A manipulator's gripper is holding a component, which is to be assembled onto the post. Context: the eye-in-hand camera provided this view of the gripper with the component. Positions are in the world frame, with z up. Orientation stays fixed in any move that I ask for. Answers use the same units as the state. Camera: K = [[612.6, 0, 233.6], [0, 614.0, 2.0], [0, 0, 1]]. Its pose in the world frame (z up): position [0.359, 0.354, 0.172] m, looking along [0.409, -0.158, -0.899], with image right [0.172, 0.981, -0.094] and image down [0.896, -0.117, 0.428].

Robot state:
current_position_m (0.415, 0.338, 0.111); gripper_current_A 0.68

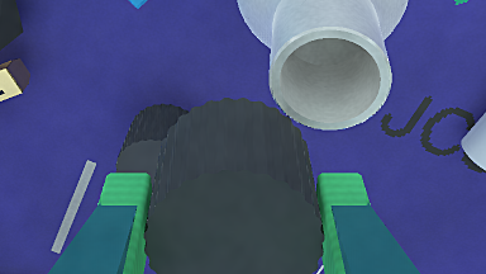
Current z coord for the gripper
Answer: 0.111 m
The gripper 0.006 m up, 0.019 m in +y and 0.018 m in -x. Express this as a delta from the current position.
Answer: (-0.018, 0.019, 0.006)
